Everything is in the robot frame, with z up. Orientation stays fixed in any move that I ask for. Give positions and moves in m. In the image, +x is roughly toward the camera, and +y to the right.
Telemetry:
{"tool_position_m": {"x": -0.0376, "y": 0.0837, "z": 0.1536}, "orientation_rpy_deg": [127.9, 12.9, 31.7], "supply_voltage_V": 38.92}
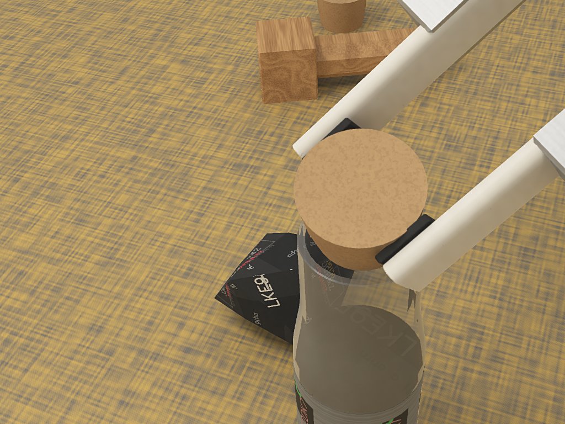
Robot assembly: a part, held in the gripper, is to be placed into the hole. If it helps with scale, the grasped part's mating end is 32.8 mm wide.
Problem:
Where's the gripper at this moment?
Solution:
{"x": -0.0376, "y": 0.0837, "z": 0.1536}
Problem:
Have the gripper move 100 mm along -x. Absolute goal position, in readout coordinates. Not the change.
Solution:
{"x": -0.1376, "y": 0.0837, "z": 0.1536}
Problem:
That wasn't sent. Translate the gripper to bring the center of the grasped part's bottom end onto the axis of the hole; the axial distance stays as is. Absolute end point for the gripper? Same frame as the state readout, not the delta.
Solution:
{"x": -0.0387, "y": 0.0836, "z": 0.1536}
